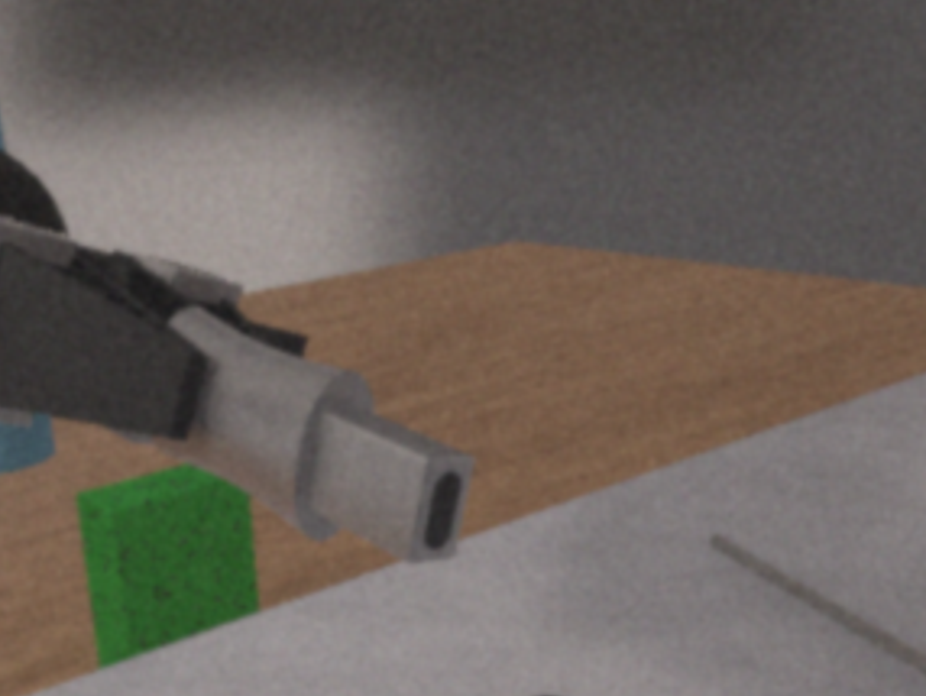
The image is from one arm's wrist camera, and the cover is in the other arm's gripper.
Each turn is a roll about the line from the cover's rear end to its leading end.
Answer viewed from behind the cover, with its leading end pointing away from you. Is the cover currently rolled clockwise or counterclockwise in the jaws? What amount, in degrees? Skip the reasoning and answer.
10° clockwise

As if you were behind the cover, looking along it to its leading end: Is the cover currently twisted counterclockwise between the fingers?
No

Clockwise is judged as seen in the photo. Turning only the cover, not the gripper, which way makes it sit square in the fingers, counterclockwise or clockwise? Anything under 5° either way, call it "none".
Clockwise

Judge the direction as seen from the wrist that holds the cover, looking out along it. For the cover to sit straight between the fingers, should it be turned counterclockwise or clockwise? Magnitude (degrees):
10° counterclockwise
